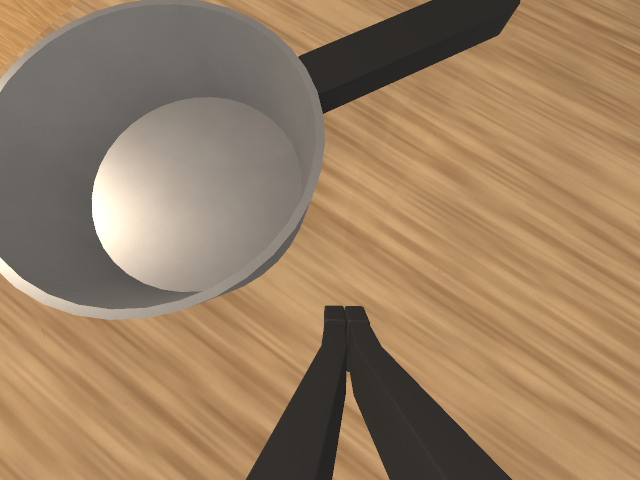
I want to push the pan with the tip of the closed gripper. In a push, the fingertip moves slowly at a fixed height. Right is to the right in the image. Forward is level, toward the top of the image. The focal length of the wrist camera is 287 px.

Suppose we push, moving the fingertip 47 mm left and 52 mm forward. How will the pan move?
It slides along with almost no turn.

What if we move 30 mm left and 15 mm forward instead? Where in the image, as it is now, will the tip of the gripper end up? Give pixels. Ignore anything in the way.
(270, 290)

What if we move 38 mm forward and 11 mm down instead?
(339, 242)

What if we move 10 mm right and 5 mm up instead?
(369, 329)

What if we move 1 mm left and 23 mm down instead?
(336, 325)
